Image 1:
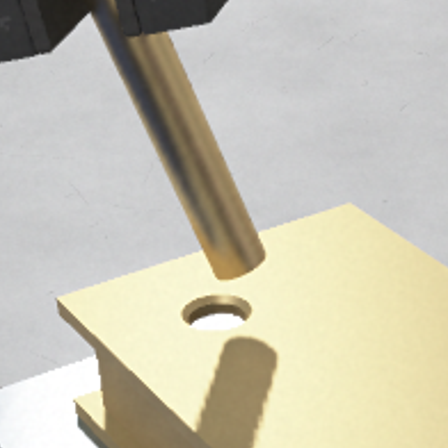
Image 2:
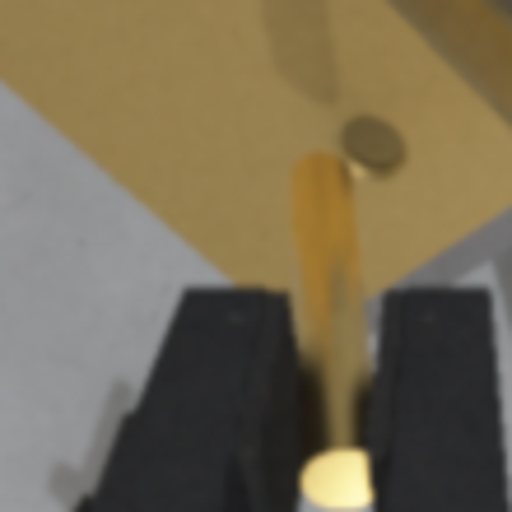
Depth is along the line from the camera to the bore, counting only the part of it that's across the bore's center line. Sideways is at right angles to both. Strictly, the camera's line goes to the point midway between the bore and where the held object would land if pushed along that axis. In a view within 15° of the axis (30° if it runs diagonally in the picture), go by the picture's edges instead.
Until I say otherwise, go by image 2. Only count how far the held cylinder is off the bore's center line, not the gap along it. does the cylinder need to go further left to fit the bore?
no
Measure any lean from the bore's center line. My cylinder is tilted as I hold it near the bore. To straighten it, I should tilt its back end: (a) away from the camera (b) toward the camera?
a
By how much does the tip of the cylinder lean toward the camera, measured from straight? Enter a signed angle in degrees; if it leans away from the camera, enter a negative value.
-11°
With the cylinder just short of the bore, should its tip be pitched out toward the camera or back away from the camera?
Out toward the camera
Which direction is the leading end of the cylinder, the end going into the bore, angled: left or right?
left
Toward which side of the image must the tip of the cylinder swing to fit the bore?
Right
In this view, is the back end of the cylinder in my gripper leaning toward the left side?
No
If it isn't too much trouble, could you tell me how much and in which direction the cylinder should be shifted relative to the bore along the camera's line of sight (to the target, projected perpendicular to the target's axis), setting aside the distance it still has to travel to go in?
1 mm toward the camera
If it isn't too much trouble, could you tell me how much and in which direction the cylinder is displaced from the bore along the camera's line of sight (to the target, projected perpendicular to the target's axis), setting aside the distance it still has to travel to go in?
1 mm away from the camera
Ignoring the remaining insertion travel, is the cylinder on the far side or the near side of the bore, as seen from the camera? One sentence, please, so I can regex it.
It is on the far side.
